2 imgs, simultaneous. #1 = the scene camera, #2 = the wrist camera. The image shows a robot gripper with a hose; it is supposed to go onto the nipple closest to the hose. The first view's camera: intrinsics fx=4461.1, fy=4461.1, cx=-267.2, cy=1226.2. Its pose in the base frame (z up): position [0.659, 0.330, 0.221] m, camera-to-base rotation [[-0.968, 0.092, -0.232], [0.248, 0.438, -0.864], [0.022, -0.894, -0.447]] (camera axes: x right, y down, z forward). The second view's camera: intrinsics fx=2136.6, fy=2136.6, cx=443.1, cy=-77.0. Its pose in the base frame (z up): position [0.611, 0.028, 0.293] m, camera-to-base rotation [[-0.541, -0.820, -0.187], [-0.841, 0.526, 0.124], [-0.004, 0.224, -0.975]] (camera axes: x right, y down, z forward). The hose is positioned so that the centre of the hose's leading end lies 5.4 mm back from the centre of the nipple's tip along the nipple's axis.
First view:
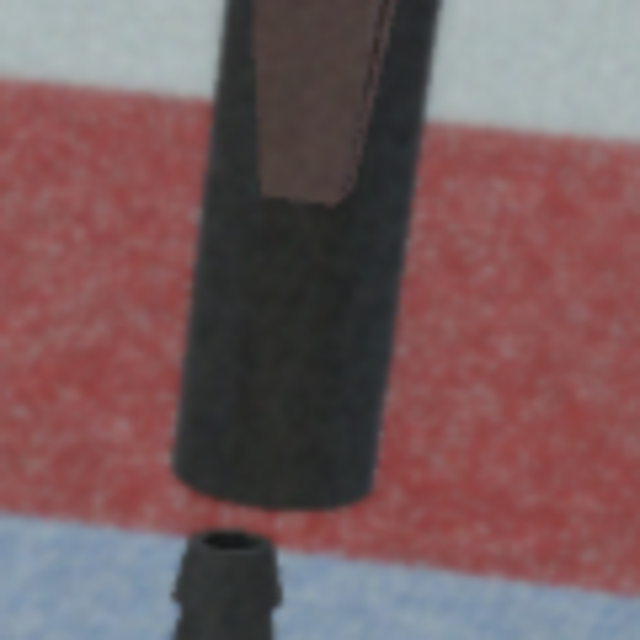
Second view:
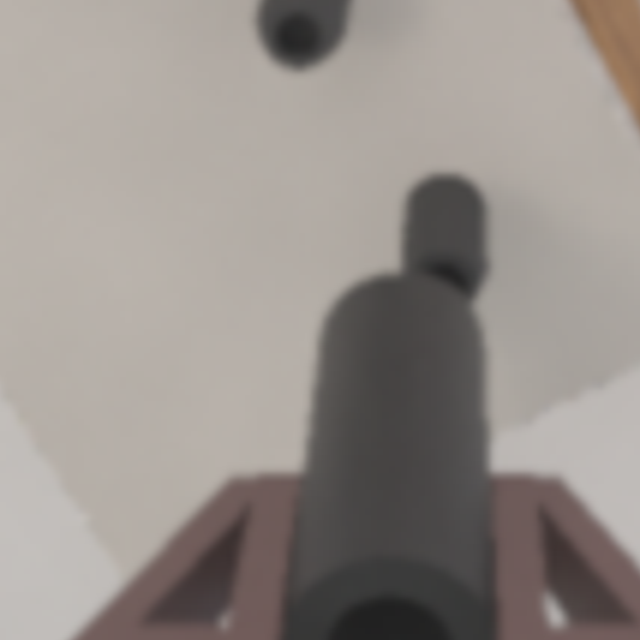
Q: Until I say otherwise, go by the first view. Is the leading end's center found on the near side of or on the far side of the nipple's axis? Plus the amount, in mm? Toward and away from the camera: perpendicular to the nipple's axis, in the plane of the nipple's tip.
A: 4 mm to the near side

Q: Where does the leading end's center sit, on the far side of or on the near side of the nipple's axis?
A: Near side

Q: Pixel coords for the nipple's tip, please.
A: [231, 541]

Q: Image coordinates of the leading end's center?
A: [271, 481]

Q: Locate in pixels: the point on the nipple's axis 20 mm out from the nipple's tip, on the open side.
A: [254, 239]

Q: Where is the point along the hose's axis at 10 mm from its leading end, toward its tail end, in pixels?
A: [290, 329]

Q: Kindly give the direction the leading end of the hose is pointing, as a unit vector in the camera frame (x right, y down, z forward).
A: [-0.07, 0.89, 0.46]

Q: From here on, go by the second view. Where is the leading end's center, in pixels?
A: [402, 346]

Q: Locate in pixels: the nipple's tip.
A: [444, 284]

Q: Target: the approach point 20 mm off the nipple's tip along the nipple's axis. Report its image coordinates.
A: [443, 393]

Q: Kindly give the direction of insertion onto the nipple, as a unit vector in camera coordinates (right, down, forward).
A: [0.00, -0.22, 0.97]

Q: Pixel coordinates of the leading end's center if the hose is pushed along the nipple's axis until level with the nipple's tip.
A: [403, 318]

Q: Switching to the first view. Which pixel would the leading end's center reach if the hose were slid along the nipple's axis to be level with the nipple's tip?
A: [264, 561]
